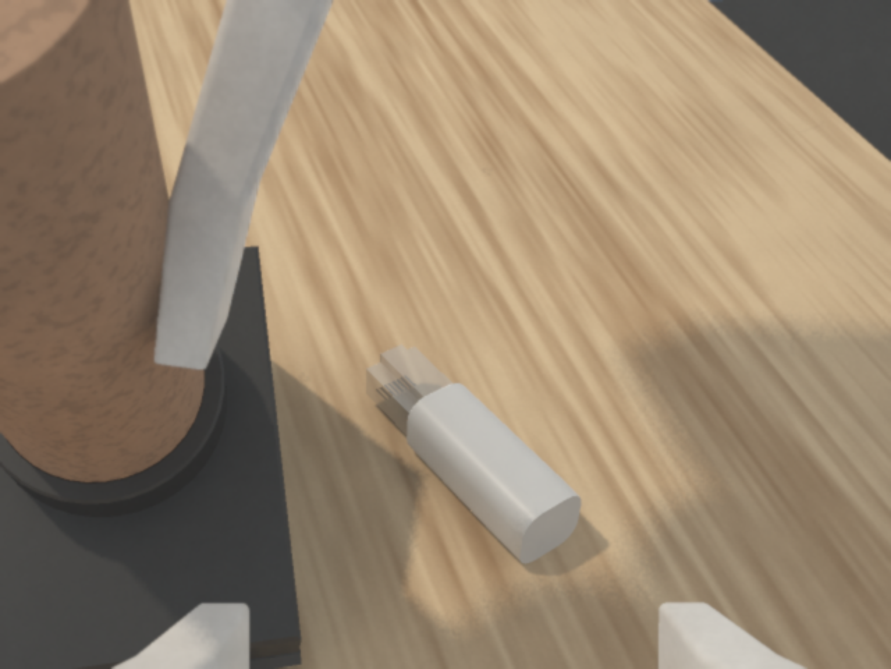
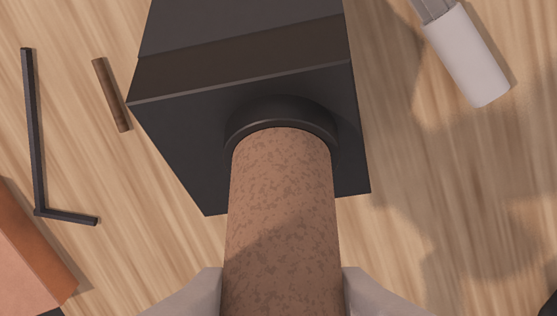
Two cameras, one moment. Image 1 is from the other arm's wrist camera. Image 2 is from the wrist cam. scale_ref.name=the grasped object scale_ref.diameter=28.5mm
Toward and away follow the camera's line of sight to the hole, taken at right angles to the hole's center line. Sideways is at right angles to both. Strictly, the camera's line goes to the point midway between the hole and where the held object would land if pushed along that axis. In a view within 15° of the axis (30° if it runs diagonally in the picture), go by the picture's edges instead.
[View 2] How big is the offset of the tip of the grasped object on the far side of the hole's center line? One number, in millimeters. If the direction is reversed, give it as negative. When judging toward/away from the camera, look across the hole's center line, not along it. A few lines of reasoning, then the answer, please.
View 2: tip at (281, 161), hole at (281, 160)
View 1: tip at (100, 381), hole at (100, 382)
Let g be the gap along the axis, d the offset away from view 2's camera, and s the offset to the right in view 2
s ≈ 0.0 mm
In view 2 it looks 0.2 mm out along the axis: 0.78 g + 0.63 d = 0.2
In view 1 it looks 0.1 mm out along the axis: 0.34 g - 0.78 d - 0.52 s = 0.1
Solving: g = 0.3 mm, d = 0.0 mm
So: 0.0
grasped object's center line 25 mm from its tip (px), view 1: (68, 317)
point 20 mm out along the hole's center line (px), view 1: (76, 332)
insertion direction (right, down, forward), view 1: [-0.14, 0.35, 0.93]
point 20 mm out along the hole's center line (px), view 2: (282, 219)
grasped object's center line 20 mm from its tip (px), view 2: (281, 220)
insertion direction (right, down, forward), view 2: [-0.01, -0.77, 0.64]
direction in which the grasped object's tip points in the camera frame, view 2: [0.00, -0.77, 0.64]
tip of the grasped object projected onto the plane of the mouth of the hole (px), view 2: (281, 160)
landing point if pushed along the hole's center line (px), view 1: (100, 382)
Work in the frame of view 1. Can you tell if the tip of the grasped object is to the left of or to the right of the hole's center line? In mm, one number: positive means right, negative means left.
0.0
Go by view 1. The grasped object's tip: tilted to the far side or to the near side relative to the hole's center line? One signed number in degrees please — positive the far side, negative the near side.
0
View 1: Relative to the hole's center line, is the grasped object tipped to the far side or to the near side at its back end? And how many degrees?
0°
